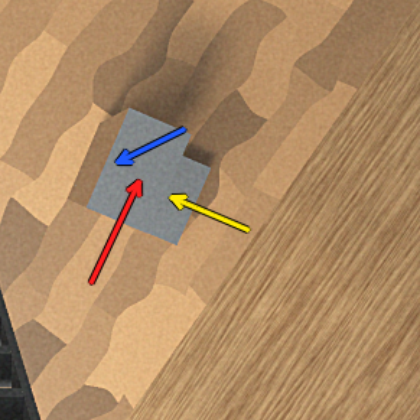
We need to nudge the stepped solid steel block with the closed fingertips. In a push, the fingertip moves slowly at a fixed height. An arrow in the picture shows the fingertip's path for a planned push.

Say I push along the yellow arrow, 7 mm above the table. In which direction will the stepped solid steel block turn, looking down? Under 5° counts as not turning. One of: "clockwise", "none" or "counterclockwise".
none
